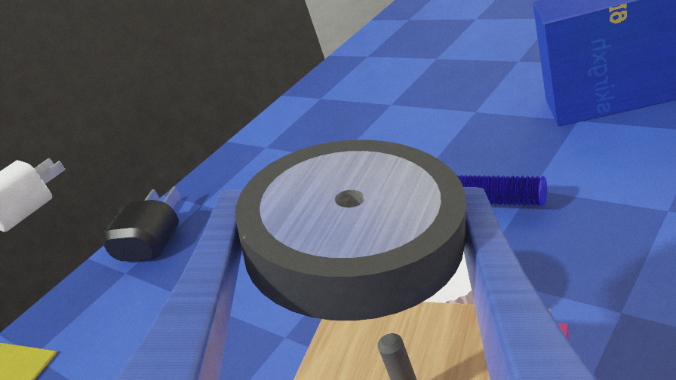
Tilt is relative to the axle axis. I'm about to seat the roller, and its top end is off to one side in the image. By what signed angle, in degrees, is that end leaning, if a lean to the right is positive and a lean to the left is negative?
12°
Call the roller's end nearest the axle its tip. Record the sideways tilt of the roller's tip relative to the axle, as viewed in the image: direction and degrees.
Left, 12°
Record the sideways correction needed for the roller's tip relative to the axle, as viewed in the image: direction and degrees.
Right, 12°
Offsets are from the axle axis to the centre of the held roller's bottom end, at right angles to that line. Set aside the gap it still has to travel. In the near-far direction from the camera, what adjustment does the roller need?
Move it nearer the camera.
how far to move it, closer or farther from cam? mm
closer, 4.9 mm
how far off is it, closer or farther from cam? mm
farther, 4.9 mm
